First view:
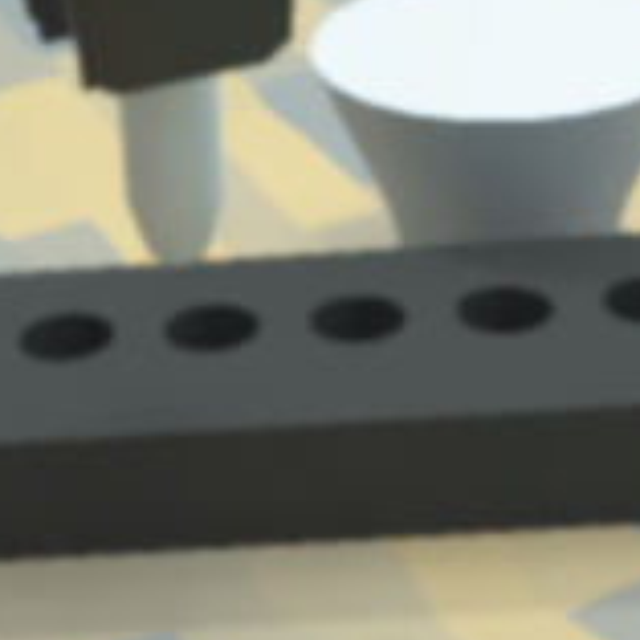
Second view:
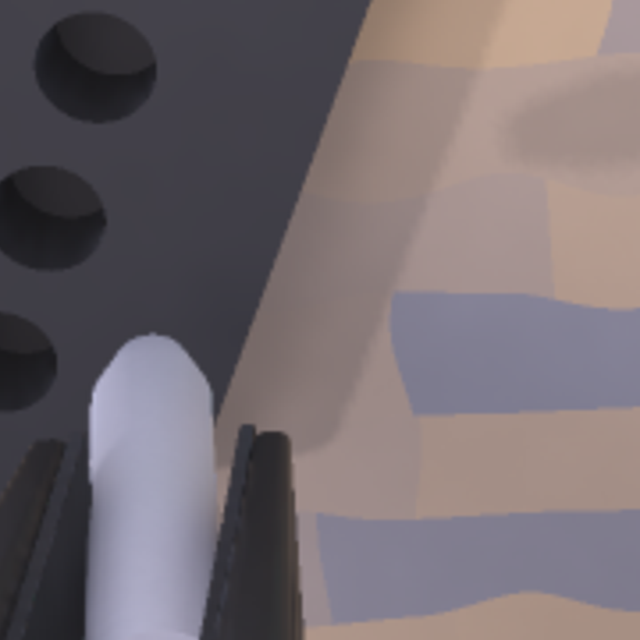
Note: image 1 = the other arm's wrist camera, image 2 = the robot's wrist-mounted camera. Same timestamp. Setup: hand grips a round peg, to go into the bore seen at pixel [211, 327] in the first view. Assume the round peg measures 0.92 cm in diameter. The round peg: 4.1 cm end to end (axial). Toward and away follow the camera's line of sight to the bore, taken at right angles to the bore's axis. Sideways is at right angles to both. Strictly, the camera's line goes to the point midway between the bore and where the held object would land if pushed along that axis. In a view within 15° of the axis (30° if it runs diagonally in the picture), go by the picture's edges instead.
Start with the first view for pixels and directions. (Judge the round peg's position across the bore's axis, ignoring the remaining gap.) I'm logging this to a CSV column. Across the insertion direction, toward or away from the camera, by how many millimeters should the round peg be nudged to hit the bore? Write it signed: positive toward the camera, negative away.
-11.9

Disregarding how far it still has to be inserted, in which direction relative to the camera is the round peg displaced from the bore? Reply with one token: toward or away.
toward

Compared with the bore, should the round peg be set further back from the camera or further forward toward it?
Further back

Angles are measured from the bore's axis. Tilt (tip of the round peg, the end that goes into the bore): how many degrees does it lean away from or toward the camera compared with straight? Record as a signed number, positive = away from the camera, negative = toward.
7.9°

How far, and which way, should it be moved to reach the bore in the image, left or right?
2.4 mm right

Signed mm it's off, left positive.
2.4 mm

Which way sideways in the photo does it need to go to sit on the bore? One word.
right
